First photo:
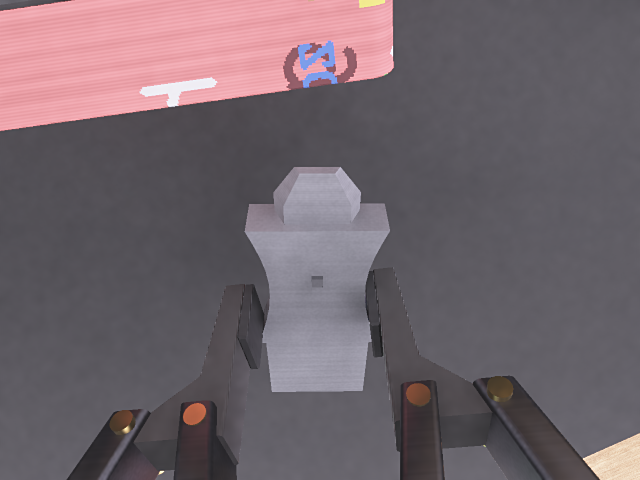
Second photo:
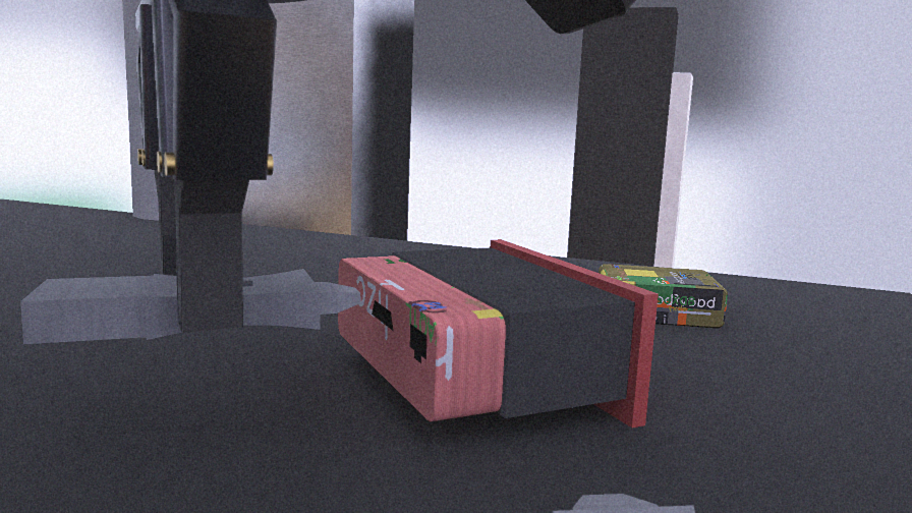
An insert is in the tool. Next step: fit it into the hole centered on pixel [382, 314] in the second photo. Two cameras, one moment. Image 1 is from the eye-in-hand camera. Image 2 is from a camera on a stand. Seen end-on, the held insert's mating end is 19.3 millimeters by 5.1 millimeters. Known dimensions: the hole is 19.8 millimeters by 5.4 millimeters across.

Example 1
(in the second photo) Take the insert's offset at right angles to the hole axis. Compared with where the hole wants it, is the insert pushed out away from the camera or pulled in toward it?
Pulled in
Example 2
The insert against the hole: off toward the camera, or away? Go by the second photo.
toward the camera
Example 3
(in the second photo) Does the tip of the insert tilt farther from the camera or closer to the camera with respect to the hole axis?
Closer
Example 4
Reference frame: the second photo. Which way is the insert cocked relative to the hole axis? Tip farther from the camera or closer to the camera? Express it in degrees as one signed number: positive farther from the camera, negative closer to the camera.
-6.8
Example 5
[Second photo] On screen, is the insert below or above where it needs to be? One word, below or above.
above
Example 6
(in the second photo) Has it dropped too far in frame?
No
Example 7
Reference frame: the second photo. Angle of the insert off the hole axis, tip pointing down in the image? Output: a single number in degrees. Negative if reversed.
1.6
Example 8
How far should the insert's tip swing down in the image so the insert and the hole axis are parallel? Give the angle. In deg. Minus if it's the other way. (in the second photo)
-1.6
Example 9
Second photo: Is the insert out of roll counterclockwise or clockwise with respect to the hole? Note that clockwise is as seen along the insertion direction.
Counterclockwise
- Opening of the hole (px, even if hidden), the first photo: (191, 86)
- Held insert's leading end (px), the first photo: (317, 170)
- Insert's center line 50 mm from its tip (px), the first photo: (317, 324)
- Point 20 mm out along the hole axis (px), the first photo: (216, 168)
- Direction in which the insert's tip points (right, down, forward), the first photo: [0.00, -0.76, -0.65]
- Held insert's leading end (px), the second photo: (357, 294)
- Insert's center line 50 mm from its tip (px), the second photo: (155, 303)
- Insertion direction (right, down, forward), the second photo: [0.90, -0.05, 0.43]
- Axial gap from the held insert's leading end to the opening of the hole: 16 mm
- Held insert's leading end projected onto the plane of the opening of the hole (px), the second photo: (412, 290)
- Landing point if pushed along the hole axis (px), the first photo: (306, 97)
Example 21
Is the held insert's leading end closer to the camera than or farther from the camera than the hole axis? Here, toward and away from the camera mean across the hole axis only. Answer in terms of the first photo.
Closer
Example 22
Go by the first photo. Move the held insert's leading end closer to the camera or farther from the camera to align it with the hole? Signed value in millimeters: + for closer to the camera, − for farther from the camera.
-16
